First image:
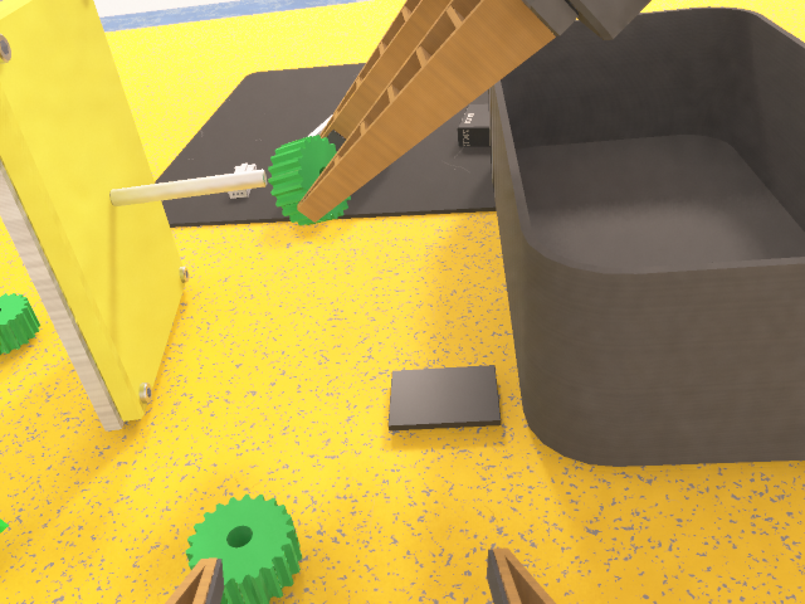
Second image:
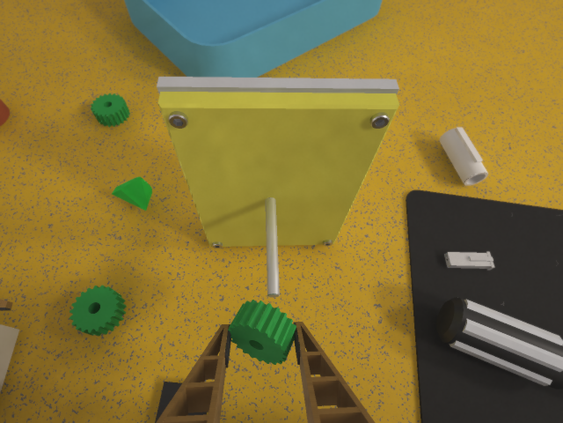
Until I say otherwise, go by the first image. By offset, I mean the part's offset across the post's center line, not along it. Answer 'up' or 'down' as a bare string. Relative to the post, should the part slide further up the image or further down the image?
up

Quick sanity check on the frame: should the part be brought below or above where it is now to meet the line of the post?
Above

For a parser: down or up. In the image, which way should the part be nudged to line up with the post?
up

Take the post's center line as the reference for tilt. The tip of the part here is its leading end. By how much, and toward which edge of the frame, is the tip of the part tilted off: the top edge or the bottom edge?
6.2° toward the bottom edge

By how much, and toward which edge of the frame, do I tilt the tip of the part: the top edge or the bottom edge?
6.2° toward the top edge

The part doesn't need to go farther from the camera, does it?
Yes, it does.

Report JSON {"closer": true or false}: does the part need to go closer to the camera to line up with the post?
{"closer": false}

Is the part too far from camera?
No

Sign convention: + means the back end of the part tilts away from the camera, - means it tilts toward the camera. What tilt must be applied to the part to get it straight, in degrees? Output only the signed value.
+31.7

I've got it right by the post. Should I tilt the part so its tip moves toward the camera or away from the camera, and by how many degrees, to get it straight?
Tip toward the camera, 31.7°
